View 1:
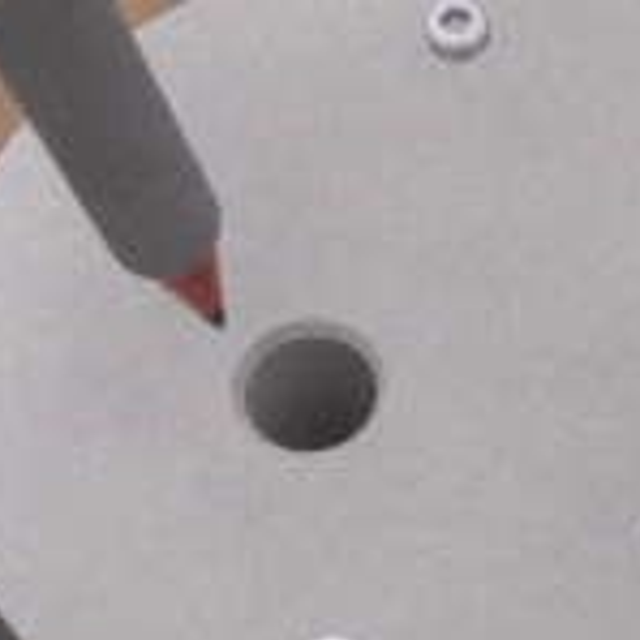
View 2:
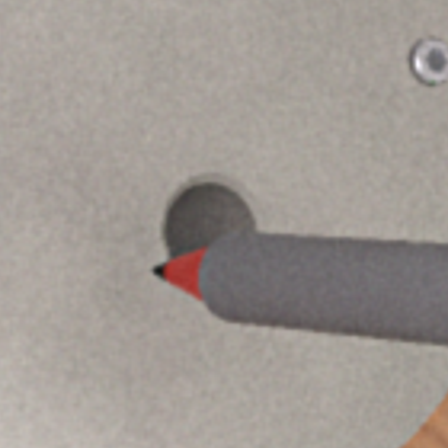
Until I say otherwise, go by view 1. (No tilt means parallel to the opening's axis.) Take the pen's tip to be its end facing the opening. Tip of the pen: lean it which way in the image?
Left

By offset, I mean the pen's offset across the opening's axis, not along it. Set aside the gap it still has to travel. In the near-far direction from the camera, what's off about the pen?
It's too far from the camera.

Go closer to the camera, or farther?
Closer.

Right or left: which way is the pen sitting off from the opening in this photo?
left

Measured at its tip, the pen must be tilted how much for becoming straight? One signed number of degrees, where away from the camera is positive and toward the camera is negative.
-5°
